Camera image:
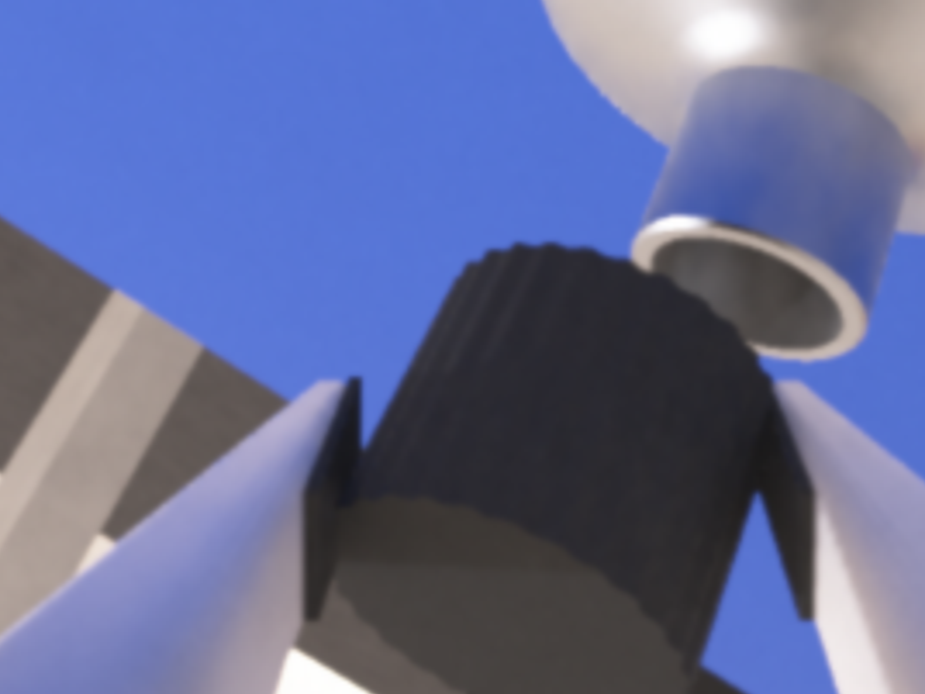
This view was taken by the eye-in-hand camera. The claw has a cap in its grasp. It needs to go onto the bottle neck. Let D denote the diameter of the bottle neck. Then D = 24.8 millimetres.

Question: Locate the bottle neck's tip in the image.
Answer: (745, 295)
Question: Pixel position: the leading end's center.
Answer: (609, 363)
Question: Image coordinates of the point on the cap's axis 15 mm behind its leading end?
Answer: (549, 503)
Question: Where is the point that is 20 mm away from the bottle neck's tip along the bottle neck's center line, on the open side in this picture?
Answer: (682, 478)
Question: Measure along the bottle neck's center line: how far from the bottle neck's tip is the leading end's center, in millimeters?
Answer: 16 mm
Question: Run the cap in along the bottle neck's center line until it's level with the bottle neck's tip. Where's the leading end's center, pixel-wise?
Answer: (664, 220)
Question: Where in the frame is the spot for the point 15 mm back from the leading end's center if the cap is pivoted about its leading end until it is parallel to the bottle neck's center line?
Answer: (549, 516)
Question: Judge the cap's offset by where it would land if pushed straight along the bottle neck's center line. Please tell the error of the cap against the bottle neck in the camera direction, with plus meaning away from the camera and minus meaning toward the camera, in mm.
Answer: -8 mm
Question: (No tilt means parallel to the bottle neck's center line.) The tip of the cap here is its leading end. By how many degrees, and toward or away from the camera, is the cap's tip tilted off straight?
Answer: 9 degrees, away from the camera.
